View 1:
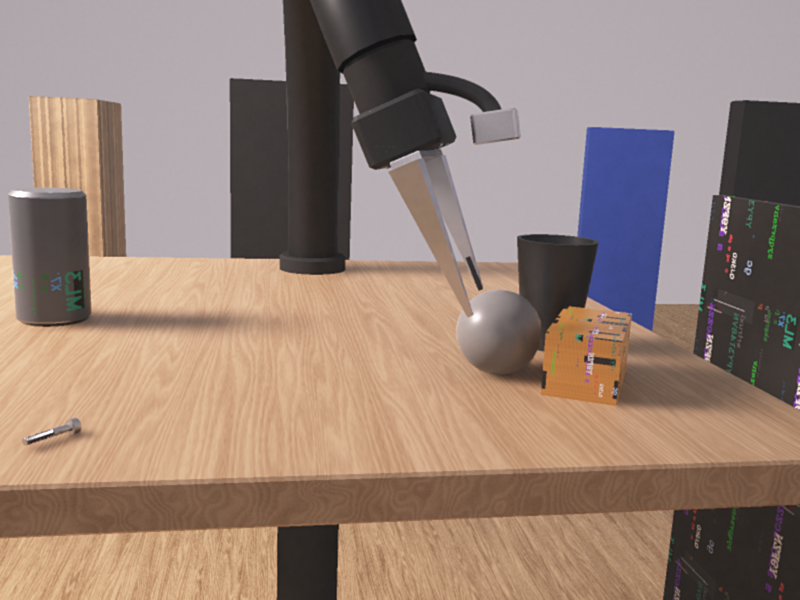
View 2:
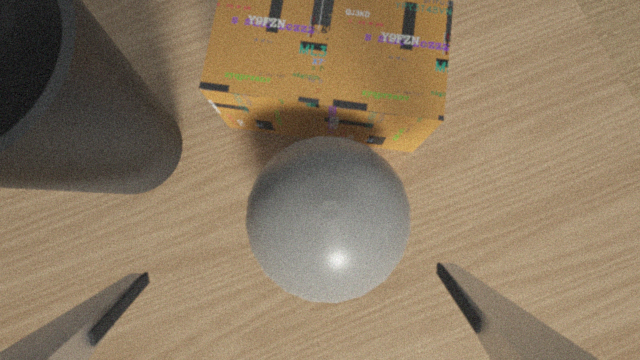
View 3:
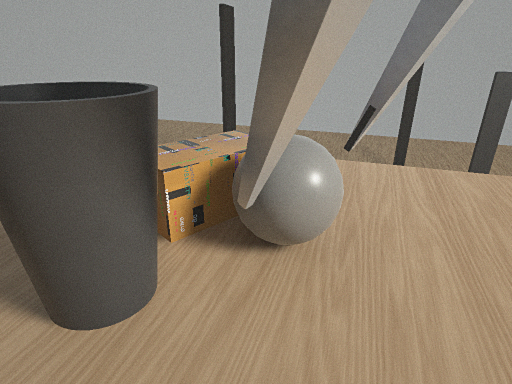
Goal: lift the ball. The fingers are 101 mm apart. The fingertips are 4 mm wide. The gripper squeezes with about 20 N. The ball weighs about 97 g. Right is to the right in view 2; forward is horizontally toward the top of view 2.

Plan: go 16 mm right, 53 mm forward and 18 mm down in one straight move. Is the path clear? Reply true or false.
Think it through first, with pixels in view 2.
Path of the gripper's tip: [293, 272] to [335, 140]
Height above the table: 54 mm to 36 mm
Nothing is in the way.
Answer: true
